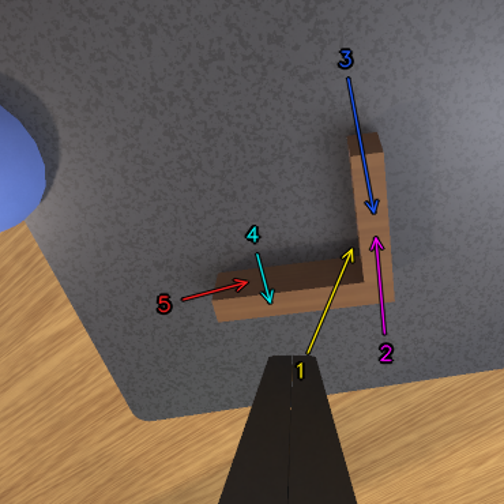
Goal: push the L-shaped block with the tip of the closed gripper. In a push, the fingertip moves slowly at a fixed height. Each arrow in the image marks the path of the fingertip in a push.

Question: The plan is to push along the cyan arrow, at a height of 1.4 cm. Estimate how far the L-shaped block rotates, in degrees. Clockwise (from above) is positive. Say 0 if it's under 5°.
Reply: -15
